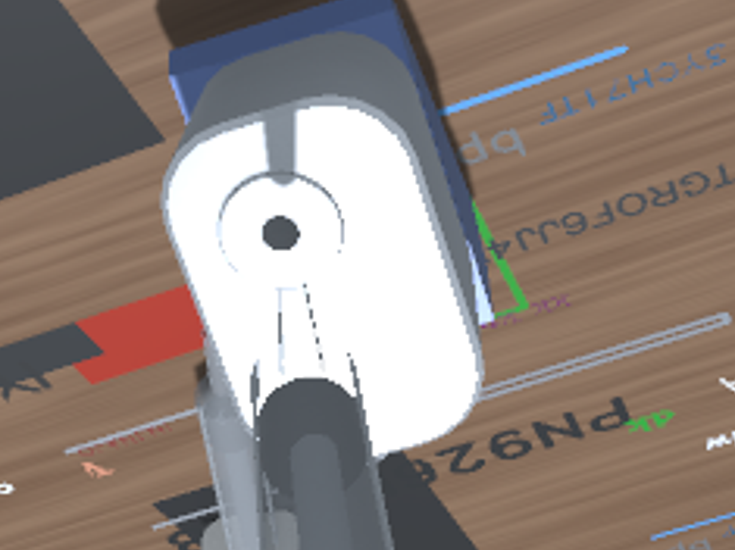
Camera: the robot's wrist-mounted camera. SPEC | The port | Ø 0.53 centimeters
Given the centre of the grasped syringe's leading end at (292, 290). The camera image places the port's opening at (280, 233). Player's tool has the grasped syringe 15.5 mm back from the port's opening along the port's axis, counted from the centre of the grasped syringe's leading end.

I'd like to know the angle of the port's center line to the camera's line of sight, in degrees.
24

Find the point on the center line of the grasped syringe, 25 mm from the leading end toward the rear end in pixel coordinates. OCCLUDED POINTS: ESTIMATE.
(305, 395)

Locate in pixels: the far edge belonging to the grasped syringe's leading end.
(289, 304)

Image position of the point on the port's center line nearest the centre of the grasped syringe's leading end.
(270, 284)

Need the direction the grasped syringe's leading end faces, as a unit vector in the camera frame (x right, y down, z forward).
[-0.10, -0.27, 0.96]

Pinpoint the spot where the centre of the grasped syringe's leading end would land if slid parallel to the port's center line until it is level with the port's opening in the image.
(301, 239)

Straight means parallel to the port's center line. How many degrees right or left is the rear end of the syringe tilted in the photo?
8° right.

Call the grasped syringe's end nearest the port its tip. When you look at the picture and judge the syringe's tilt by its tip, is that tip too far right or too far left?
The tip is too far left.

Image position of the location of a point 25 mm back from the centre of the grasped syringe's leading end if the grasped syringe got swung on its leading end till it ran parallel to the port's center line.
(274, 395)
